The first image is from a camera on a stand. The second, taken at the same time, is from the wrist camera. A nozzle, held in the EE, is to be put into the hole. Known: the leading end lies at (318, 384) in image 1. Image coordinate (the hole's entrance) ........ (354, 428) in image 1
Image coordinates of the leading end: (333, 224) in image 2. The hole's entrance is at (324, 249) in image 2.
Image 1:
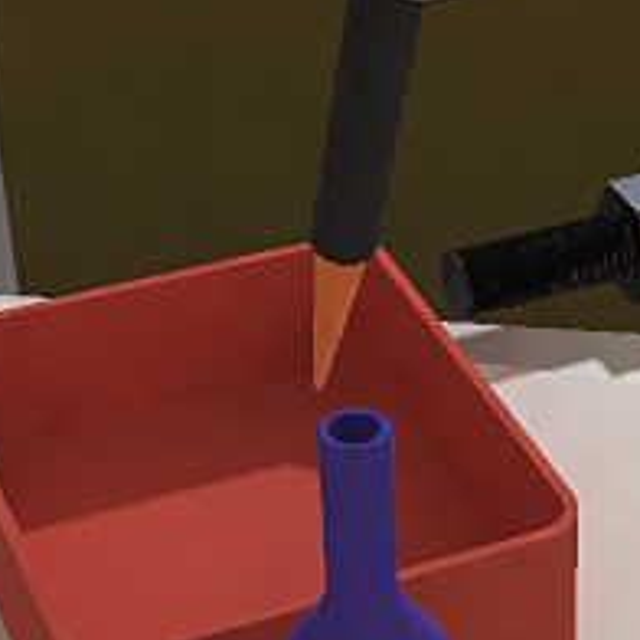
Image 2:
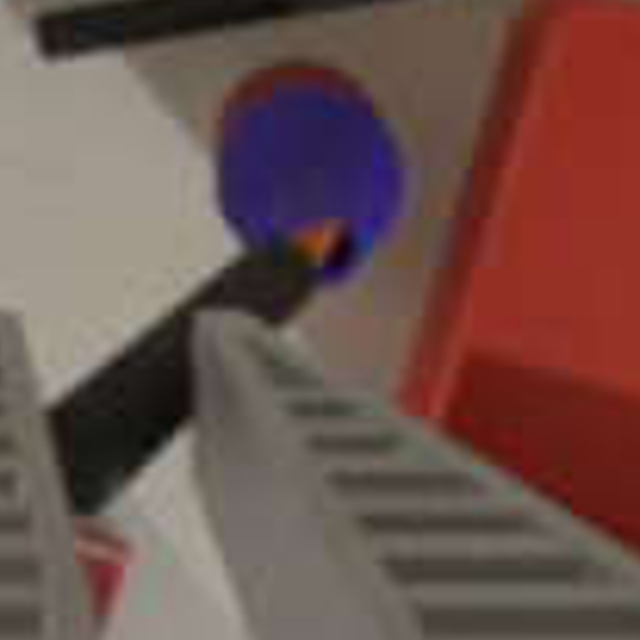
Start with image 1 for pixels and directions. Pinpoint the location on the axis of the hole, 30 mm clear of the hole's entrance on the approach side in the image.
(346, 255)
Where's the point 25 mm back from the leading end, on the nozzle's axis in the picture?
(339, 262)
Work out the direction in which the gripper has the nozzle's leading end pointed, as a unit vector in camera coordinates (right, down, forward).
[-0.24, 0.66, 0.71]
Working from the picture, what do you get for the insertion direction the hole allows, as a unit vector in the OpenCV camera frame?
[-0.05, 0.82, 0.58]
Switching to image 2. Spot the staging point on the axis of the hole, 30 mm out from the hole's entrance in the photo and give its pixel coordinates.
(338, 304)
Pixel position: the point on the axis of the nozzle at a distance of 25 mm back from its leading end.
(286, 267)
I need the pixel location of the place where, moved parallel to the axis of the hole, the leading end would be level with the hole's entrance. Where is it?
(328, 209)
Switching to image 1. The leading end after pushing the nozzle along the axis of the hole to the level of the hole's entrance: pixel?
(321, 440)
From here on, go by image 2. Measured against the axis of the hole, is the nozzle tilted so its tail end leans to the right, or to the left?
Left
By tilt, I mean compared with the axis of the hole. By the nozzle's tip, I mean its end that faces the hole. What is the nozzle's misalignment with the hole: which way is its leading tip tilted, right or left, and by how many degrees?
Right, 15.8 degrees
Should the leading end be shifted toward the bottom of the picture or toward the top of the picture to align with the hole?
Down
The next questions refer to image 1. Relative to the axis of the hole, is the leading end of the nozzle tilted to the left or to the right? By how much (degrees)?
9.0° left
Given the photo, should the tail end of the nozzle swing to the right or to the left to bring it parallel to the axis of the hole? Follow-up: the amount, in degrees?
9.0° left
